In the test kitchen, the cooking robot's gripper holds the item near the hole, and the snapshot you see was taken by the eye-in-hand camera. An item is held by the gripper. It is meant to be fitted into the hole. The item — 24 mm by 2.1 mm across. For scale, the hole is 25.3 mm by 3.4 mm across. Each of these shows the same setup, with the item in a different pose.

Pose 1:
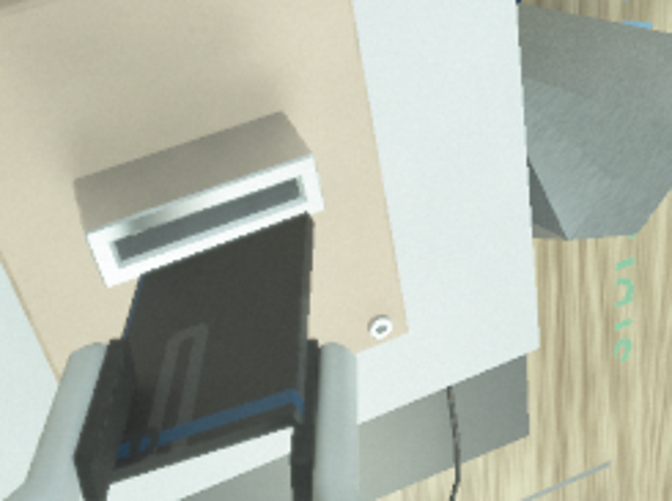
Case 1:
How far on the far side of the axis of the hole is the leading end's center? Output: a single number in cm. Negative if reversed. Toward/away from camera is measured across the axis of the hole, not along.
-0.03
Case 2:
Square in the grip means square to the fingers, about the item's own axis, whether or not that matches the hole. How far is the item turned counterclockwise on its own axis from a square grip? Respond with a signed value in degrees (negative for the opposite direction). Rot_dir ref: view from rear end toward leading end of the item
25
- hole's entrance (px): (211, 221)

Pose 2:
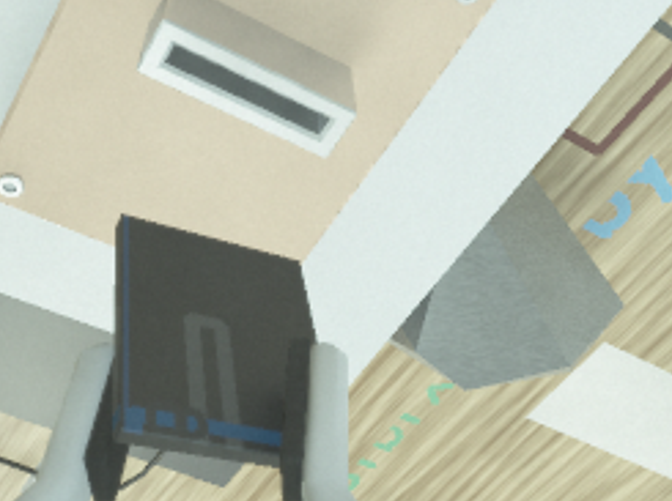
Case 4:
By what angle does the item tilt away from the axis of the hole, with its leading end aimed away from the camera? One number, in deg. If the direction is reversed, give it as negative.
-1
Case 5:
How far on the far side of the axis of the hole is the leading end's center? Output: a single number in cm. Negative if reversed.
0.73
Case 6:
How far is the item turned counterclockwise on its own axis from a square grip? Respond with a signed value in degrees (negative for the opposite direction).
-28
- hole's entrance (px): (249, 93)

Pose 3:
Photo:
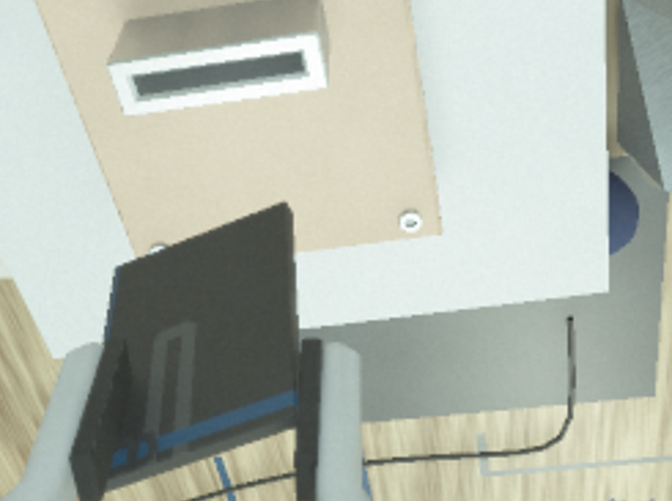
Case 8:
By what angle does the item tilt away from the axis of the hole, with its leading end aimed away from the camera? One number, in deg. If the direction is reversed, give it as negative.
-1
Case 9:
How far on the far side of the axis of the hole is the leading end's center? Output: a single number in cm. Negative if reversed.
0.65
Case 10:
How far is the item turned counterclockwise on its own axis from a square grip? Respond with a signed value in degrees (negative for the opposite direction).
23
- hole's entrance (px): (217, 76)

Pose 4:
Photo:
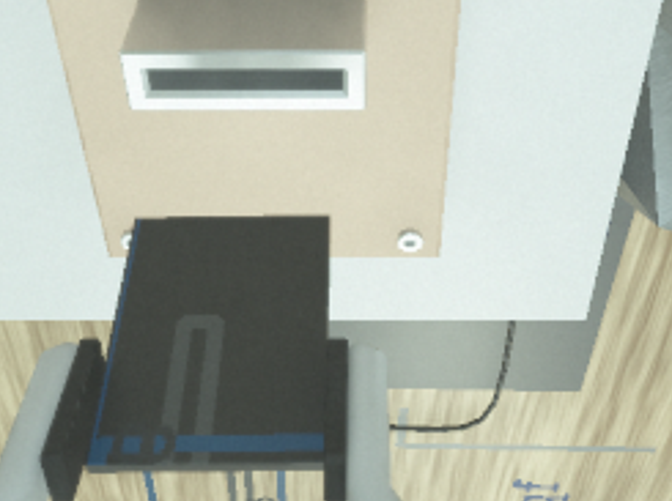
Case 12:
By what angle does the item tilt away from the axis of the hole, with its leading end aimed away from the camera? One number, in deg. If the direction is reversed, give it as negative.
-6
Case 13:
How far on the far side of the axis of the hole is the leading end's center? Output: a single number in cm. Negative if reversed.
0.97
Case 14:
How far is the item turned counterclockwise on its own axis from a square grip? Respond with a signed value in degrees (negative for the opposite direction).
1
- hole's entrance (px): (244, 83)

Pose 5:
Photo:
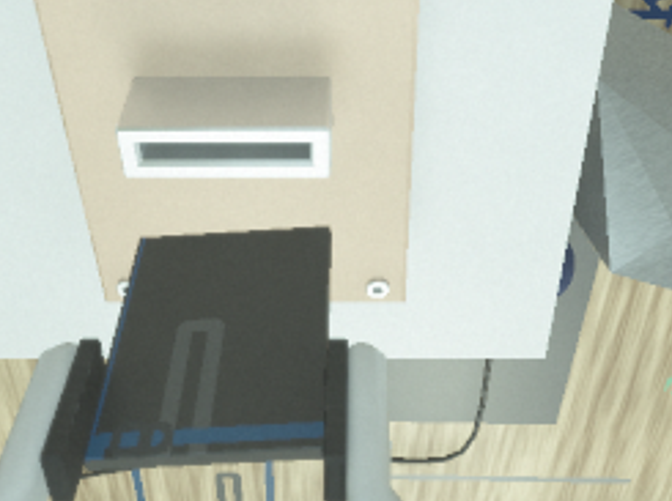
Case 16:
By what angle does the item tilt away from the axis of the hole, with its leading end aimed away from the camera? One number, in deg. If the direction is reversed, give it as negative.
0
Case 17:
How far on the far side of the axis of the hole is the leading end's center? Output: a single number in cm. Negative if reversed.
-0.62
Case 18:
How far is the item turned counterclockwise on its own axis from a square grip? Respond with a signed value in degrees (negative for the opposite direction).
5
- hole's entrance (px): (224, 154)

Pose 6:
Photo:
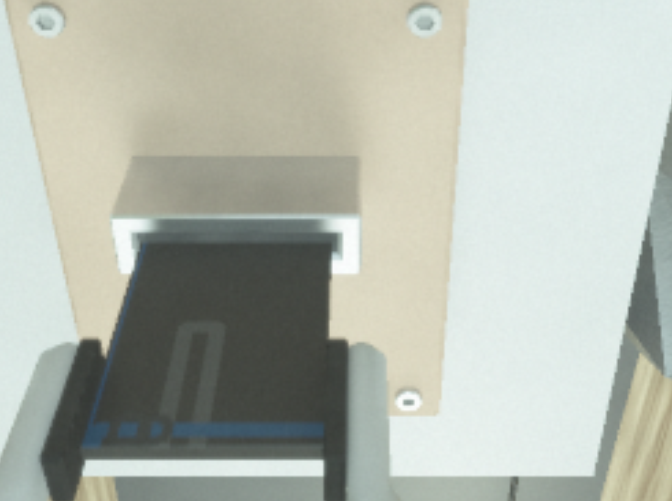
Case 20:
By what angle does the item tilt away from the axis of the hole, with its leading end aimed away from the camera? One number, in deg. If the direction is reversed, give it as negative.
0
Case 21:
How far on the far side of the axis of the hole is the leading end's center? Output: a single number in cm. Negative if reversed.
0.00
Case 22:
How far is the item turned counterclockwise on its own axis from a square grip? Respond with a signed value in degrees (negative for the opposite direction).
0
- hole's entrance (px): (237, 246)

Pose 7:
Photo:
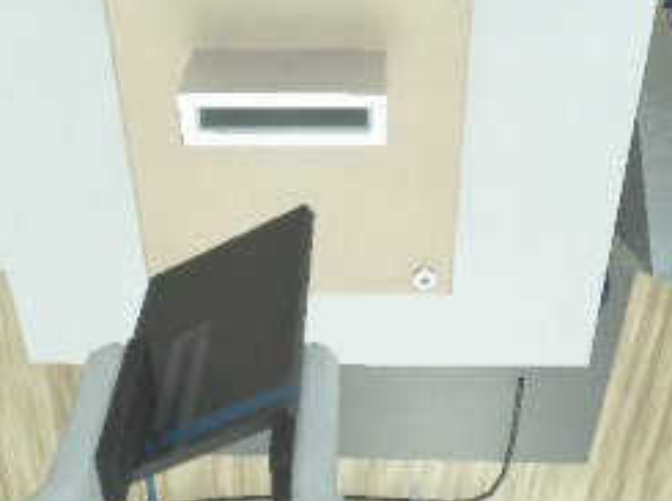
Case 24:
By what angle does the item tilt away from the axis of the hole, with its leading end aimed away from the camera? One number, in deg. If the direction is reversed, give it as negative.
0
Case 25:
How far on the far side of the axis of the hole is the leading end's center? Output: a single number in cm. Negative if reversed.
0.27
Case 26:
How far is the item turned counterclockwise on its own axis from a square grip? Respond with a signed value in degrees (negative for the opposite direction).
31
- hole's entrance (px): (283, 120)
